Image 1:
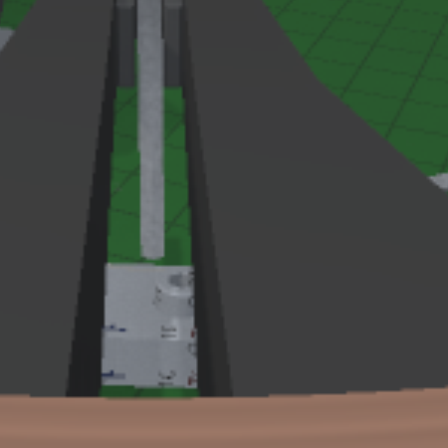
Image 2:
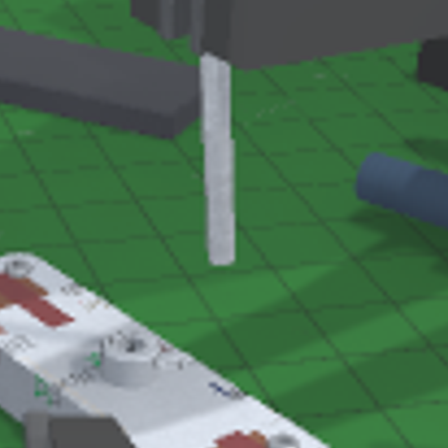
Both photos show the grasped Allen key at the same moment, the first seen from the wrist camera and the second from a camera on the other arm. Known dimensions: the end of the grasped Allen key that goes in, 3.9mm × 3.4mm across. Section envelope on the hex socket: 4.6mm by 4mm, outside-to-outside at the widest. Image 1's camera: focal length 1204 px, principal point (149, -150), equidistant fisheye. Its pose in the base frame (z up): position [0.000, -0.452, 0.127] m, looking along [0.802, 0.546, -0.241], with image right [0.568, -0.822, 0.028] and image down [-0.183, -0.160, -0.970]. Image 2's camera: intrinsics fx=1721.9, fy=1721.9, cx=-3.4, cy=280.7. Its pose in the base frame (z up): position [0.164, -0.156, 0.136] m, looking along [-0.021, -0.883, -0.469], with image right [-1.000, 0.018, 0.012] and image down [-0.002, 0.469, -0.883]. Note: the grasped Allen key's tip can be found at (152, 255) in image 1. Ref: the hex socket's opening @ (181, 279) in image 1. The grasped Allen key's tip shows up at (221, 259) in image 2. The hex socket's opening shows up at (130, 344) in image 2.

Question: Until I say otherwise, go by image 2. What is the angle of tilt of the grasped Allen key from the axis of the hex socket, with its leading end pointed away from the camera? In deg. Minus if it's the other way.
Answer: +8
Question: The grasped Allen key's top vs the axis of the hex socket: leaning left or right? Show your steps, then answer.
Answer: Leading end at (221, 259)
30 mm back along its center line: (214, 69)
If it were straight, that would be at (238, 54)
The difference has a component of 23.0 px left
At about 7.78 px/mm, that's 23.0 / 7.78 = 3.0 mm
Its top leans asin(3.0 / 30) = 6° that way, so its leading end points right
Final answer: Left
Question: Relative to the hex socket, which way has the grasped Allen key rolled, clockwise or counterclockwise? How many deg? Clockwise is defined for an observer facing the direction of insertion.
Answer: Hard to tell from this view: probably between 6° clockwise and 31° counterclockwise. A closer look or another angle would help.
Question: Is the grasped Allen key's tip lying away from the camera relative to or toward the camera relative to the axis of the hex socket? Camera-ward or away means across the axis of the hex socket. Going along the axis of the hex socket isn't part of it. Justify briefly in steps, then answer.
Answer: Image 2: leading end at (221, 259), hex socket at (130, 344)
Image 1: leading end at (152, 255), hex socket at (181, 279)
Let g be the gap along the axis, d the offset away from image 2's camera, and s the offset to the right in image 2
s ≈ 11.8 mm
In image 2 it looks 12.4 mm out along the axis: 0.87 g + 0.5 d - 0.01 s = 12.4
In image 1 it looks 3.5 mm out along the axis: 0.83 g - 0.36 d - 0.43 s = 3.5
Solving: g = 12.1 mm, d = 4.0 mm
Final answer: Away
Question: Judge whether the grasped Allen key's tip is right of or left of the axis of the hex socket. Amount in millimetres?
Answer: 11.8 mm right
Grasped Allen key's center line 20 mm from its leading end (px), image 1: (151, 128)
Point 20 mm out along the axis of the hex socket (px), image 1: (186, 174)
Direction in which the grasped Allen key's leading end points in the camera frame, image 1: [0.01, 1.00, 0.07]
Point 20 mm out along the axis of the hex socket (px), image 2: (137, 215)
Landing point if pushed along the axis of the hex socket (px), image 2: (215, 335)
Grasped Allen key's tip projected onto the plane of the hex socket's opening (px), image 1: (150, 320)
